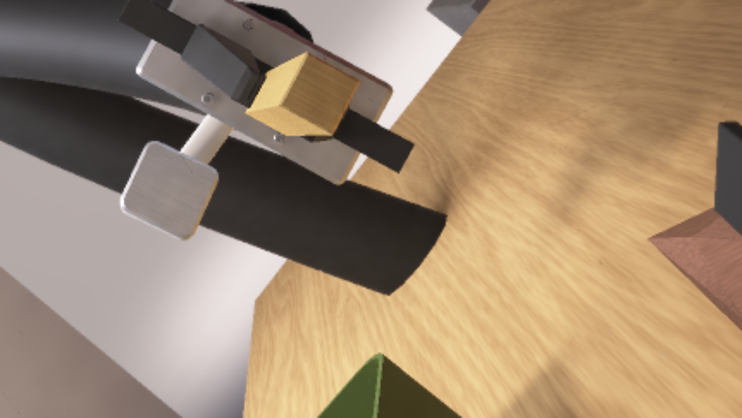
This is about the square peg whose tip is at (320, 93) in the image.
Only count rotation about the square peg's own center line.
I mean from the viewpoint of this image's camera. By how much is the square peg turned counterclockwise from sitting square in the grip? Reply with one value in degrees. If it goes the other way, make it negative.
0
